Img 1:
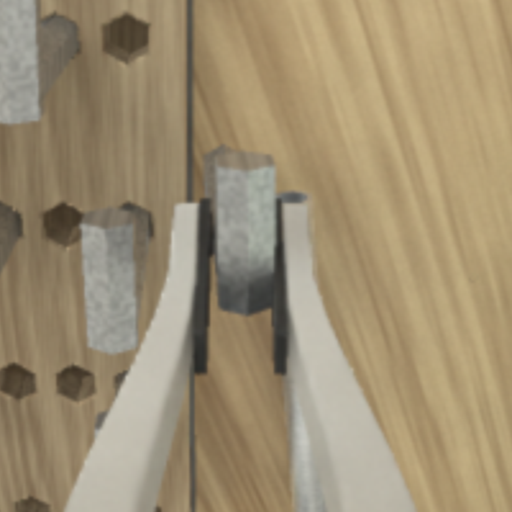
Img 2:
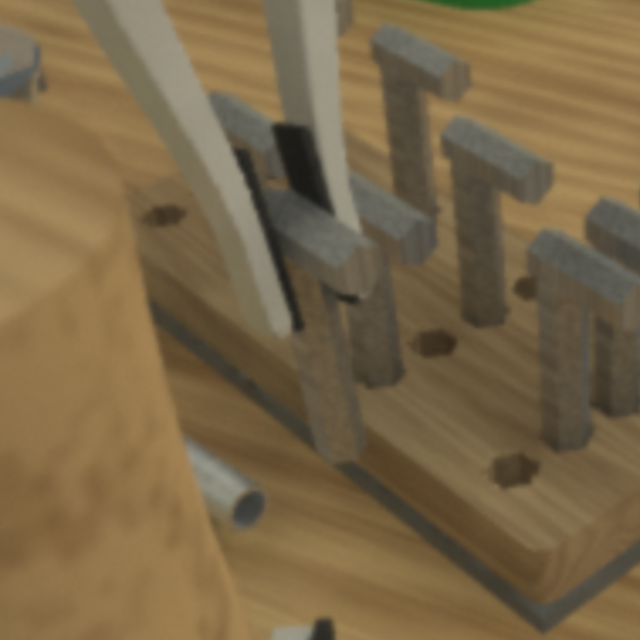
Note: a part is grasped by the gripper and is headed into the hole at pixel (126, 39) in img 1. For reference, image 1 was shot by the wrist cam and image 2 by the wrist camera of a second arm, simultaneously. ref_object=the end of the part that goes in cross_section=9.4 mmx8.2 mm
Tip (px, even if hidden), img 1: (223, 165)
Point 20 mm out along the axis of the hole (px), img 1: (116, 60)
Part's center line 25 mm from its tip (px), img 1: (232, 211)
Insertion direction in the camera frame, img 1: [-0.04, -0.27, 0.96]
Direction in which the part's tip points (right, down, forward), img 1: [-0.08, -0.27, 0.96]
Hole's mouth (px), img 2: (511, 468)
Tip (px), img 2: (343, 449)
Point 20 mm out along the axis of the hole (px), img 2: (506, 385)
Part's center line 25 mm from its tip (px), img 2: (319, 346)
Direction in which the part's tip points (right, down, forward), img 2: [0.01, 0.69, 0.72]
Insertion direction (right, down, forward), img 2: [-0.02, 0.71, 0.70]
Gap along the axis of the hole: 0.3 mm
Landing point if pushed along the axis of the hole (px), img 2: (343, 450)
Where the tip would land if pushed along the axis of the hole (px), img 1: (223, 164)
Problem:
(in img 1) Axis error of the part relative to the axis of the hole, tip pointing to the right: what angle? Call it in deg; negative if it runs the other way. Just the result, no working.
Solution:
-2
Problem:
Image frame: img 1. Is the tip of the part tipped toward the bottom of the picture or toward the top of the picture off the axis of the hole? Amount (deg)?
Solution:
0 degrees
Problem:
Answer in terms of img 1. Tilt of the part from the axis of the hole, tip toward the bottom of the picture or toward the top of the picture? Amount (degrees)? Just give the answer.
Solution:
0 degrees
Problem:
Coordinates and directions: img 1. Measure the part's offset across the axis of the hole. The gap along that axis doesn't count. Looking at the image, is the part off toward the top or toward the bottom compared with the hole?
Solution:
It's off toward the bottom of the image.
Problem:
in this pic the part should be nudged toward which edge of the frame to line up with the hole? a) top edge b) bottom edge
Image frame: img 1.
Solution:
a
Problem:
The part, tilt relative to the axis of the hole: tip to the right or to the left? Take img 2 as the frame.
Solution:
Right
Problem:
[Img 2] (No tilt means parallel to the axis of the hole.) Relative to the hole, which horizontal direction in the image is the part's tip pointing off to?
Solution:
Right
